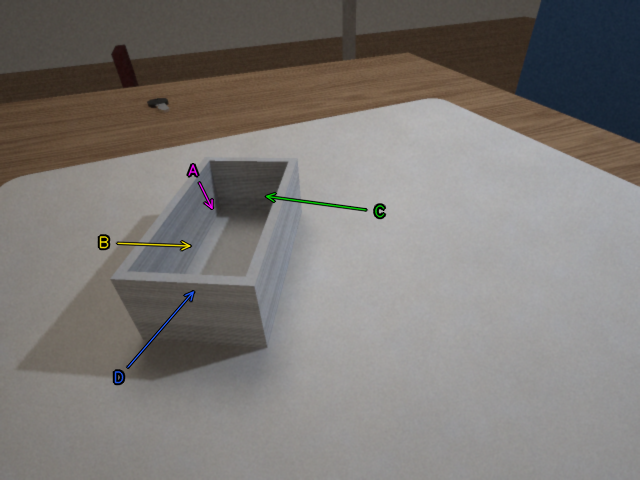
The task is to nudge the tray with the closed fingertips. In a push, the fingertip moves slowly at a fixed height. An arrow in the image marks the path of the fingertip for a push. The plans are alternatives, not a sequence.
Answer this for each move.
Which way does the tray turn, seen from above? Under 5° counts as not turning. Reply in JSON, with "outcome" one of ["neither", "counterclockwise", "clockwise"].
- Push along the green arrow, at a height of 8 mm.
{"outcome": "counterclockwise"}
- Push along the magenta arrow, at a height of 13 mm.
{"outcome": "clockwise"}
